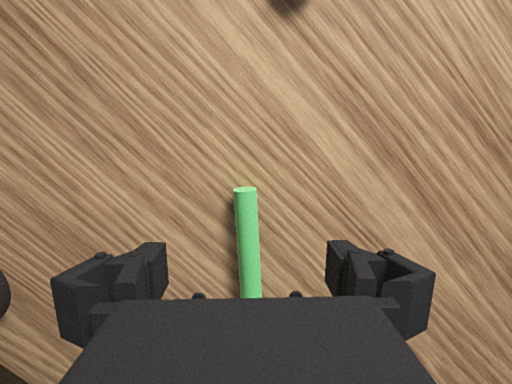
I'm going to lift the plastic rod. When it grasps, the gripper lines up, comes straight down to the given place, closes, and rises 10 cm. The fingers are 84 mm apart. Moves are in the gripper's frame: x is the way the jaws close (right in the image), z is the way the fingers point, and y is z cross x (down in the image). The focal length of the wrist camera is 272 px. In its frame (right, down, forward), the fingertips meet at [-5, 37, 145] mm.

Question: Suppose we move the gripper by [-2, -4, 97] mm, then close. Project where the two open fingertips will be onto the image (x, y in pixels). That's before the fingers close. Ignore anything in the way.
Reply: [196, 205] and [292, 204]

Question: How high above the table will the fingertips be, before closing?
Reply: 27 mm

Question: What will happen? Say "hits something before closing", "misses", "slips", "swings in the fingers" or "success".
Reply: misses
